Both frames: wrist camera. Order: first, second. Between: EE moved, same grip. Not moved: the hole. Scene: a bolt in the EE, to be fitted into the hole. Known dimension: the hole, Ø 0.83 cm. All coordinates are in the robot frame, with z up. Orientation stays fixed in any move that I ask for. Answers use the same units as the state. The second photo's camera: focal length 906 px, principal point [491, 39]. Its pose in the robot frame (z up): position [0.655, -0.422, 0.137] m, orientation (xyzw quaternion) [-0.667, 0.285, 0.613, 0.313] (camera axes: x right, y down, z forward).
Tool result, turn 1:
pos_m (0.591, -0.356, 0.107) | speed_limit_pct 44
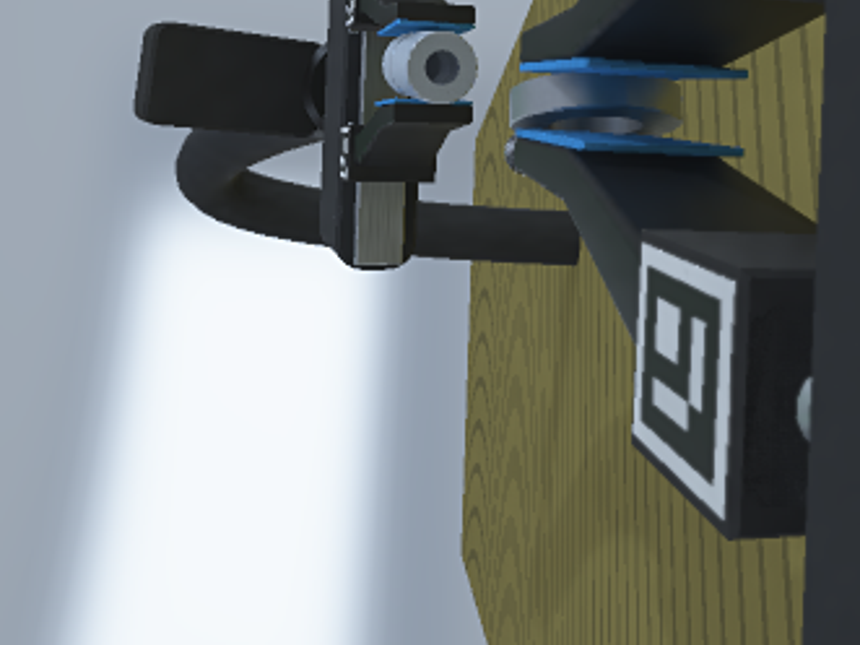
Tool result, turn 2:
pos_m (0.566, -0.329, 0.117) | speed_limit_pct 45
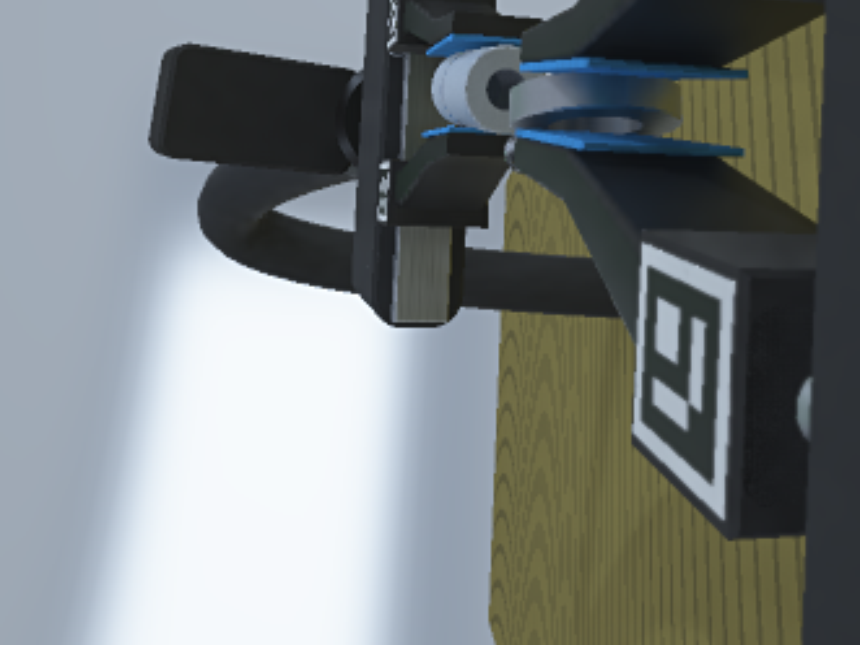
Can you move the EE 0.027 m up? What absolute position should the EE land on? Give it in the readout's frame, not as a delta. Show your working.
Now at (0.566, -0.329, 0.117)
Move by (0.000, 0.000, 0.027)
x: 0.566 + 0.000 = 0.566
y: -0.329 + 0.000 = -0.329
z: 0.117 + 0.027 = 0.144
Final answer: (0.566, -0.329, 0.144)
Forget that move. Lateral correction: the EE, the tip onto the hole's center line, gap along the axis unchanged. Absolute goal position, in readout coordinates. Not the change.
(0.574, -0.321, 0.116)
